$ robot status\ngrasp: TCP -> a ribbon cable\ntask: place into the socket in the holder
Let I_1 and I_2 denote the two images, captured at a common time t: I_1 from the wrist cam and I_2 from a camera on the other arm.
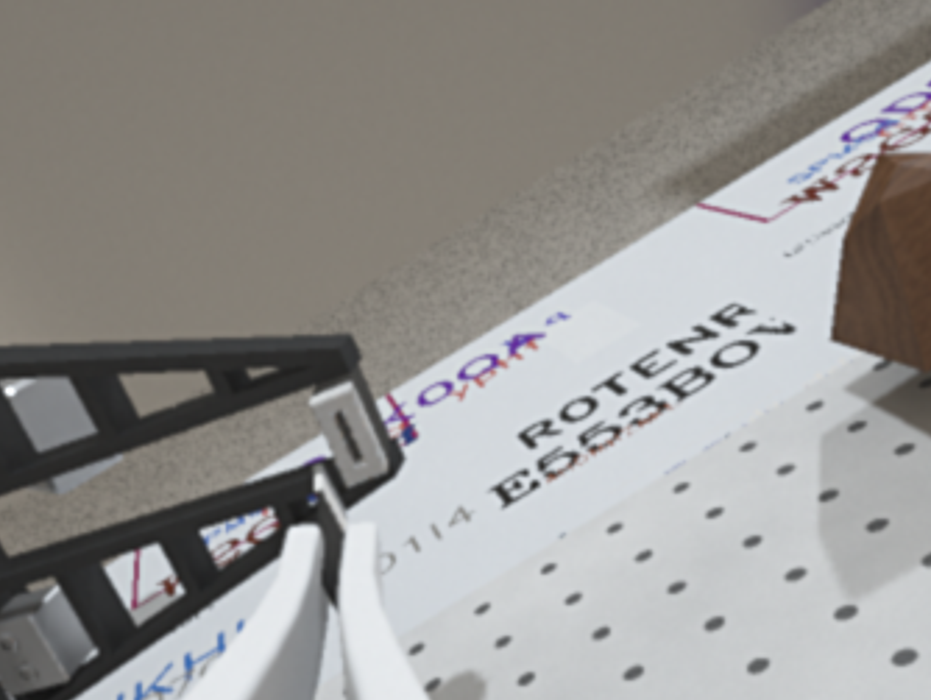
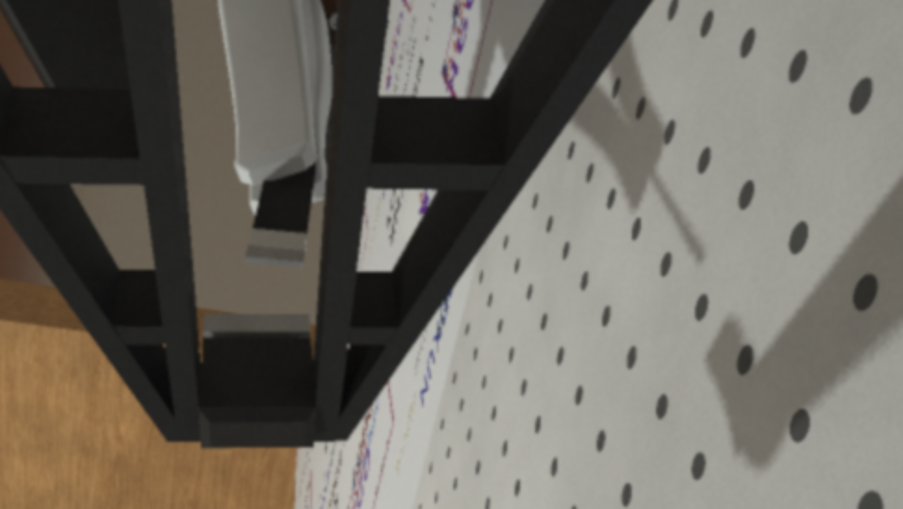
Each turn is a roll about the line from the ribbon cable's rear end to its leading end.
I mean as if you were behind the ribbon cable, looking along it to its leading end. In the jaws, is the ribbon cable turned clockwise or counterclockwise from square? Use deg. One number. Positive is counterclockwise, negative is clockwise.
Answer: 21
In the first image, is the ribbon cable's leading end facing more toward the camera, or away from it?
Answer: away
